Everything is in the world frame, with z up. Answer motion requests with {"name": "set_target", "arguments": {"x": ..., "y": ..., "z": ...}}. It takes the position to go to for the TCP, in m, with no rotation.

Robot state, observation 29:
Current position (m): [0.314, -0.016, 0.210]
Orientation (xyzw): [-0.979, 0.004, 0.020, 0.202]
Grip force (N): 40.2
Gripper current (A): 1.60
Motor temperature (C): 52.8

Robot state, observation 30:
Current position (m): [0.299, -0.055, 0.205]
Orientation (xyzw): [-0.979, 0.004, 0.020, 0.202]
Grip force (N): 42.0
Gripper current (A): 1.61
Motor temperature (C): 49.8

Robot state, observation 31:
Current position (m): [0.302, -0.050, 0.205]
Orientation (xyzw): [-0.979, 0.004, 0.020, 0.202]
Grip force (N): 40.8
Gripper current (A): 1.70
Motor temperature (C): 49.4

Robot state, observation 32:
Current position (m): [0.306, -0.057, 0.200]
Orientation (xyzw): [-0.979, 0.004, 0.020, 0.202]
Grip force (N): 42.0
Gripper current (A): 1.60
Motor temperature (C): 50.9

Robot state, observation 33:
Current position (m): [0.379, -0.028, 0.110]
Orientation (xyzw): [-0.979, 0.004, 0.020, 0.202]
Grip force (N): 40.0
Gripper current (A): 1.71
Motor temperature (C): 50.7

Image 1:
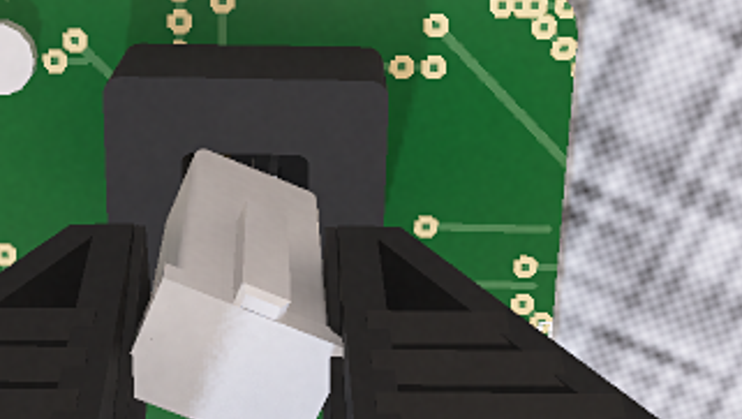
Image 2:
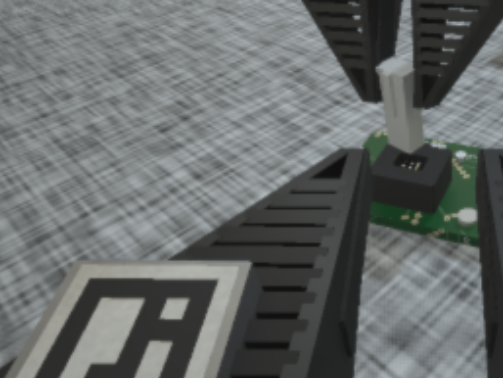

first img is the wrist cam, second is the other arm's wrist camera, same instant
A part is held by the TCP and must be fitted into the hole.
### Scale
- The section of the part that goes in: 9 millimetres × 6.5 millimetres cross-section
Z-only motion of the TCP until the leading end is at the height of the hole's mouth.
{"name": "set_target", "arguments": {"x": 0.379, "y": -0.028, "z": 0.103}}
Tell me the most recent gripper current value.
1.71 A
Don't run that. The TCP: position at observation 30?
[0.299, -0.055, 0.205]
